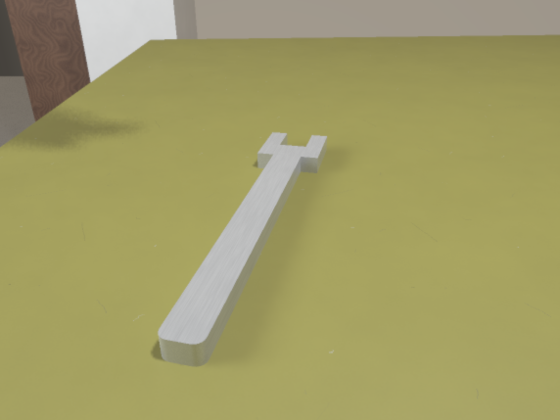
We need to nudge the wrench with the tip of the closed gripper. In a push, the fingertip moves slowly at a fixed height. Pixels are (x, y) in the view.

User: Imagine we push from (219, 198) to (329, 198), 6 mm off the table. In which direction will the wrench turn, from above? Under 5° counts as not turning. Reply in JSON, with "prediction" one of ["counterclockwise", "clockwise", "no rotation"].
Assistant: {"prediction": "clockwise"}
